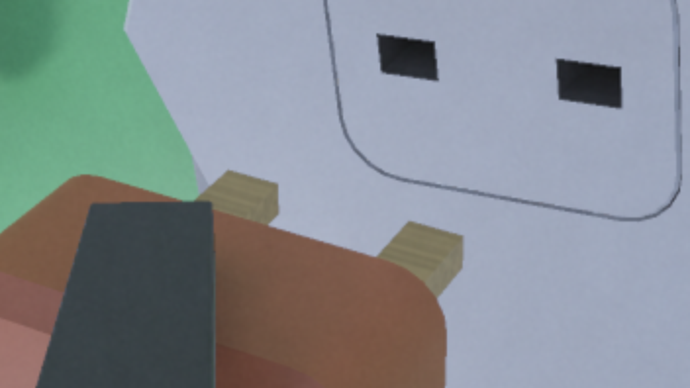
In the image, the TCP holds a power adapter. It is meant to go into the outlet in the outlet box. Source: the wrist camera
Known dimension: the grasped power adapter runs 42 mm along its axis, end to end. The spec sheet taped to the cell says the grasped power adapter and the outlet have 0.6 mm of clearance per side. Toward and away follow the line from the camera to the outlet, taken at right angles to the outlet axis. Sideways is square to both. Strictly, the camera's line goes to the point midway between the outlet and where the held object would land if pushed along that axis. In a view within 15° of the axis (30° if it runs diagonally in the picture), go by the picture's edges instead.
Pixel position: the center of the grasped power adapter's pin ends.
(344, 215)
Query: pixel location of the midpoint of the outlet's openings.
(495, 70)
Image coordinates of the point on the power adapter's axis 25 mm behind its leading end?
(223, 340)
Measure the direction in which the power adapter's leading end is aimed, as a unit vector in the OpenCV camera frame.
[0.47, -0.45, 0.76]
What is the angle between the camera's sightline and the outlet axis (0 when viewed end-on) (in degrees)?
38°
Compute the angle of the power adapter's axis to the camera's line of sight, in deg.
42°
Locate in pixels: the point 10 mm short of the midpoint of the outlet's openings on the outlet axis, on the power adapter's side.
(457, 112)
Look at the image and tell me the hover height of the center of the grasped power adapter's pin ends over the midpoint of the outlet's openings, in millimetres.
20 mm
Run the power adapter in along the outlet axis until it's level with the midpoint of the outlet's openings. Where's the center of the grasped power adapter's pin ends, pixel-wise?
(427, 125)
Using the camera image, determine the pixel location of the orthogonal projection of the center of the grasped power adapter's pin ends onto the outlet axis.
(414, 159)
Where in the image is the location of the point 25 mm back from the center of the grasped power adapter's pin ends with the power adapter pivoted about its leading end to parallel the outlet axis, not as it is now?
(221, 348)
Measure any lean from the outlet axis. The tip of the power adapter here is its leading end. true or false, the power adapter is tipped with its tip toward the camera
false
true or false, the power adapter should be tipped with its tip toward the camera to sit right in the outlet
true
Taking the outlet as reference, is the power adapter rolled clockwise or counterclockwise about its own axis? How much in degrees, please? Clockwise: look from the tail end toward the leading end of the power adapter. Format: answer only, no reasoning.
Clockwise, 6°
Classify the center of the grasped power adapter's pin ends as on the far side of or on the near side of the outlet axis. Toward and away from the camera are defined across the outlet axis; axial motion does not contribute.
Far side
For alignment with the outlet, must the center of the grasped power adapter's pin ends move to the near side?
Yes
